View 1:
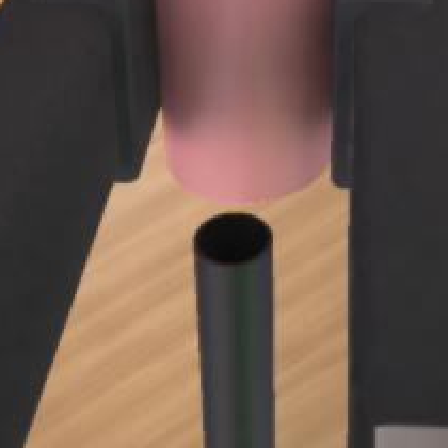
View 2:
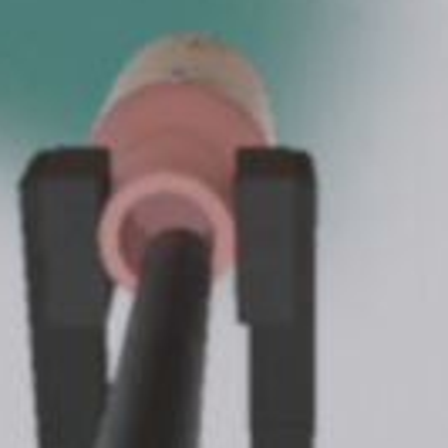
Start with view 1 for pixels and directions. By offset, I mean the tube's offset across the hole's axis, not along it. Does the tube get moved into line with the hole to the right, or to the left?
right
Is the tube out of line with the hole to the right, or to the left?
left
